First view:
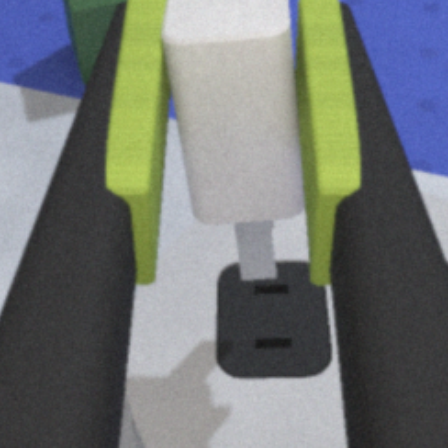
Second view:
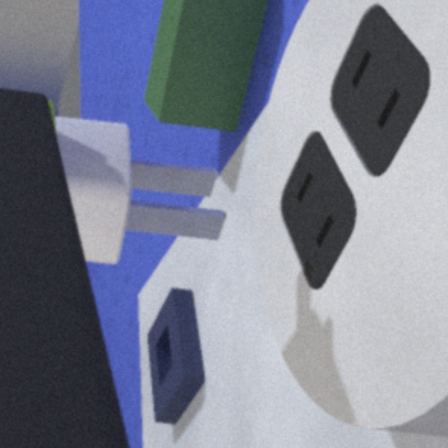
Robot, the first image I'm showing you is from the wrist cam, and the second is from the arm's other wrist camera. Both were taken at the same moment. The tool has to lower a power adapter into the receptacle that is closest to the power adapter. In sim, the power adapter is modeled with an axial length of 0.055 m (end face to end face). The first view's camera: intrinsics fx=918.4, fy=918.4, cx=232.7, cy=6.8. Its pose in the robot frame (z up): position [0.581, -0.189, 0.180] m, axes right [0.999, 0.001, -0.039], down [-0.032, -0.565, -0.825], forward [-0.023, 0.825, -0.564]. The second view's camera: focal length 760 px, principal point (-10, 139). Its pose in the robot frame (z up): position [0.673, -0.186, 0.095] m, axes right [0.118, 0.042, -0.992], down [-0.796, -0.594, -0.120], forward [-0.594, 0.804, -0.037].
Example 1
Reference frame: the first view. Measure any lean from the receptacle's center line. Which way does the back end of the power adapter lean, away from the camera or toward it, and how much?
Away from the camera, 4 degrees.
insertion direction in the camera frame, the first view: [0.04, 0.82, 0.56]
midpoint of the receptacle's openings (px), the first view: (272, 315)
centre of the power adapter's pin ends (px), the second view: (218, 203)
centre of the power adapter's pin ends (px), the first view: (258, 251)
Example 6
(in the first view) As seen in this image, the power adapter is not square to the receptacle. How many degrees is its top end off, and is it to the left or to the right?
4 degrees, to the left
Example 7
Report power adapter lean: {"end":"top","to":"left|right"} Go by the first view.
{"end":"top","to":"left"}
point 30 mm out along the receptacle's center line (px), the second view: (161, 189)
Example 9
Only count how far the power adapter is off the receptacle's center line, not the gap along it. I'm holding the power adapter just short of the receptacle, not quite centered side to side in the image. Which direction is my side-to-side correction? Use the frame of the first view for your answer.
Rightward.
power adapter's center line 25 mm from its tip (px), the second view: (90, 189)
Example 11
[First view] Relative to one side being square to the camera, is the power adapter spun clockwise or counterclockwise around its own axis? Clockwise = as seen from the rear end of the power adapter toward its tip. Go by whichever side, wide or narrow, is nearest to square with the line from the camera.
clockwise
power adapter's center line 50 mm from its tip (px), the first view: (229, 26)
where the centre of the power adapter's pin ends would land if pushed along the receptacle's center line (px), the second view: (309, 214)
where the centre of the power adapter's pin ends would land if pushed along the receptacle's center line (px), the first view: (260, 312)
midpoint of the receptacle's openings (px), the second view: (314, 208)
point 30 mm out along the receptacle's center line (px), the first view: (269, 209)
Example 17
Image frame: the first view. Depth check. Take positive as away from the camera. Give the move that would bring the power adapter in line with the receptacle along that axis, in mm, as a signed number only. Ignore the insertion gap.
-0.7
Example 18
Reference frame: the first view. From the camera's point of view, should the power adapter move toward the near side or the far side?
Toward the near side.
